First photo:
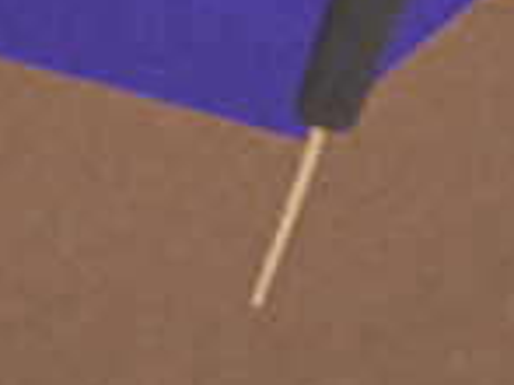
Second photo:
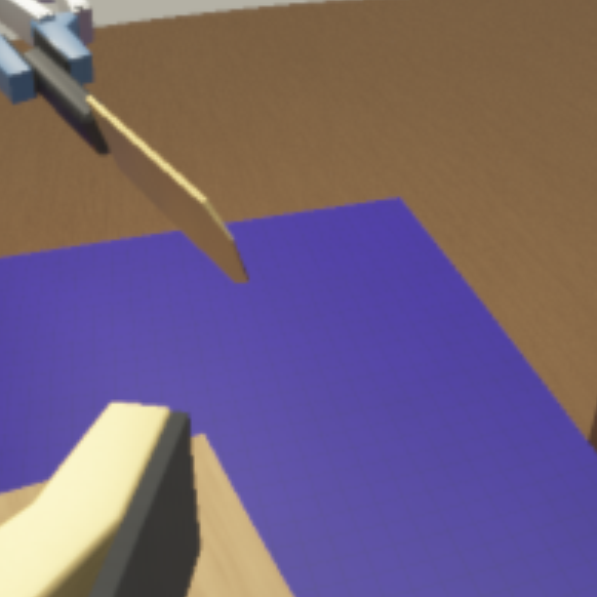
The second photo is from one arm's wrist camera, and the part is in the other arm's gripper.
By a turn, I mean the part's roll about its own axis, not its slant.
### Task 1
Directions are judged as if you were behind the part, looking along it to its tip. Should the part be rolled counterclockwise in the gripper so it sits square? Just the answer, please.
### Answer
yes
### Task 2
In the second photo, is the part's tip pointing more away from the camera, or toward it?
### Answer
toward
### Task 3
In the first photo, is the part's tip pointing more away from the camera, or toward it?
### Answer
away
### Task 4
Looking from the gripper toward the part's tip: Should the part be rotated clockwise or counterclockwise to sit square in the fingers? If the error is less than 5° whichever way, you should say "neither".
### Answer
counterclockwise
